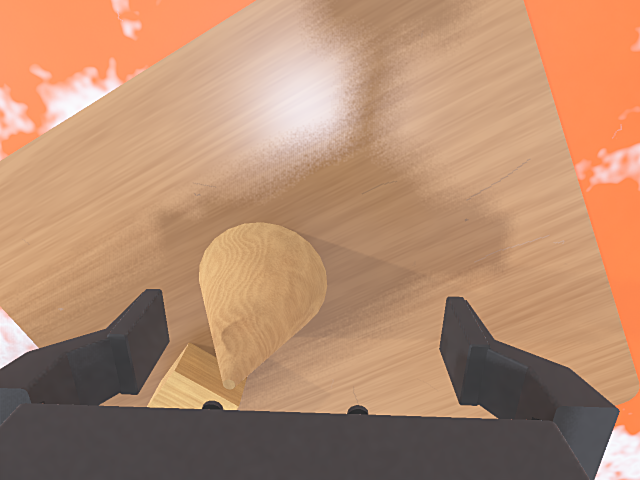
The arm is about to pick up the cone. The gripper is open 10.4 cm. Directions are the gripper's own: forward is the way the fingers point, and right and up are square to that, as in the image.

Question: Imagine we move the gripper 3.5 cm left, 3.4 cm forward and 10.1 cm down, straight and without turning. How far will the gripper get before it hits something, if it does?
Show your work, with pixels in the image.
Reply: Path of the gripper's tip: (303, 319) to (244, 440)
Height above the table: 6.9 cm to 3.6 cm
Nothing is in the way.
Answer: All the way

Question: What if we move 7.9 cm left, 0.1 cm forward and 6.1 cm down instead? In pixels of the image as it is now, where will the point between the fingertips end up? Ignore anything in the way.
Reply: (125, 431)

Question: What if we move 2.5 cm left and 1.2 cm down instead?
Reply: (239, 343)

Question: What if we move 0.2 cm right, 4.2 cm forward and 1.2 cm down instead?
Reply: (313, 292)

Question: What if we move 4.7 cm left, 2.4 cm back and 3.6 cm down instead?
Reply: (169, 439)

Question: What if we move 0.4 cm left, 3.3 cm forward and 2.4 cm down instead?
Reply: (300, 323)

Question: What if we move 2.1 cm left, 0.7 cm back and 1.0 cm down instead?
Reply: (245, 350)
